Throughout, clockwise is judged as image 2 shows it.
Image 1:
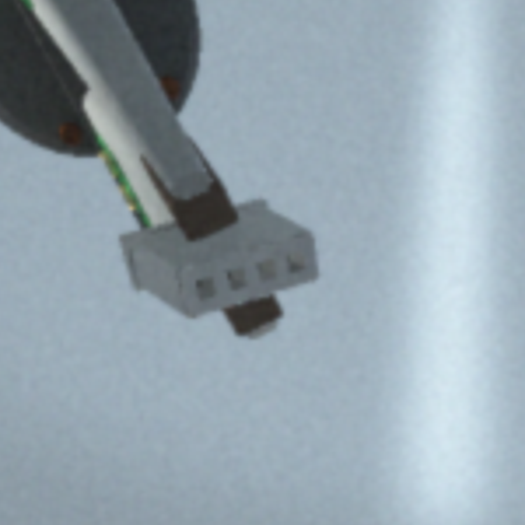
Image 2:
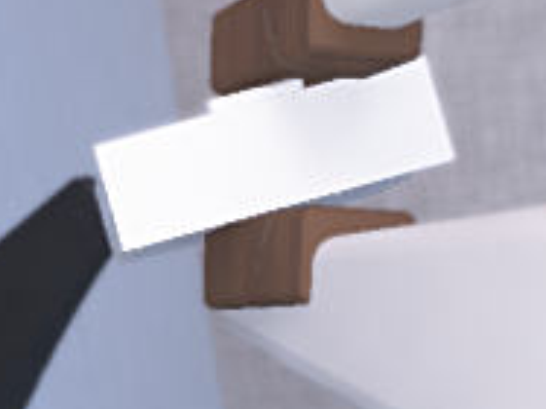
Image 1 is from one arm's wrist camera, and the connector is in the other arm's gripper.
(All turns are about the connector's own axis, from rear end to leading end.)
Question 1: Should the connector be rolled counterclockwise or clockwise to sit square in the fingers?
clockwise
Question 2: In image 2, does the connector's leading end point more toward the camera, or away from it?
away
